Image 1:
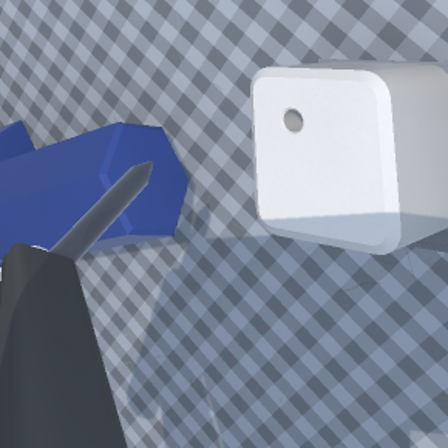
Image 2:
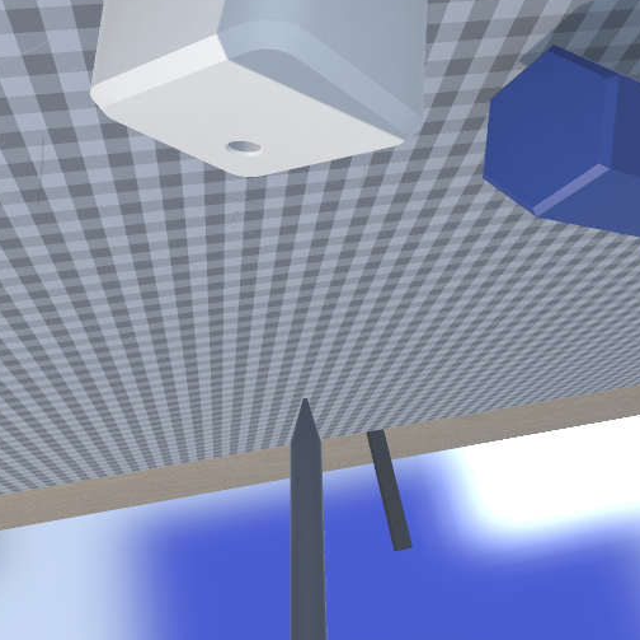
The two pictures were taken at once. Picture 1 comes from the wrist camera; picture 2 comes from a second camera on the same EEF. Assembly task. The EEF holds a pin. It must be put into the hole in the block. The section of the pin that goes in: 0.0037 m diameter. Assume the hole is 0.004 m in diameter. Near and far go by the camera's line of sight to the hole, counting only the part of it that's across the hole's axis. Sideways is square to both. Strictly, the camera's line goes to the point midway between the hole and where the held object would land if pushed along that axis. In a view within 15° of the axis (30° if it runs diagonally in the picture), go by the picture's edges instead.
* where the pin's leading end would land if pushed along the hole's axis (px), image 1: [249, 143]
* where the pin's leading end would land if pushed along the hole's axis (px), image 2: [322, 166]
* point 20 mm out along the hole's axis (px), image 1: [230, 131]
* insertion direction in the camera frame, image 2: [0.08, -0.97, 0.22]

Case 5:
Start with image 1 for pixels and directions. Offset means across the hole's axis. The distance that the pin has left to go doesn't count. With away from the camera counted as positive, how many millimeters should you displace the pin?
-10 mm

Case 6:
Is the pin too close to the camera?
No.
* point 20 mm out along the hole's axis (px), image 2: [228, 308]
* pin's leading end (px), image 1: [151, 162]
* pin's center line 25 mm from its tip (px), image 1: [80, 237]

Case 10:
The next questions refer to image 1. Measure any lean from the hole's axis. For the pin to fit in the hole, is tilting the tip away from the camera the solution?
No

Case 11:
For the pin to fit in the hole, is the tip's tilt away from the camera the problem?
Yes
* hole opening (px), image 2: [244, 148]
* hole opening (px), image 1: [291, 121]

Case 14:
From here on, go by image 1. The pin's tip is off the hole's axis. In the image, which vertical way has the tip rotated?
Up

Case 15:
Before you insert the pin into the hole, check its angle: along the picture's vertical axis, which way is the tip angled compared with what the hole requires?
Up
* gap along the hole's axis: 30 mm
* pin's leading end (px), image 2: [305, 398]
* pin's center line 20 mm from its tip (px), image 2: [307, 578]
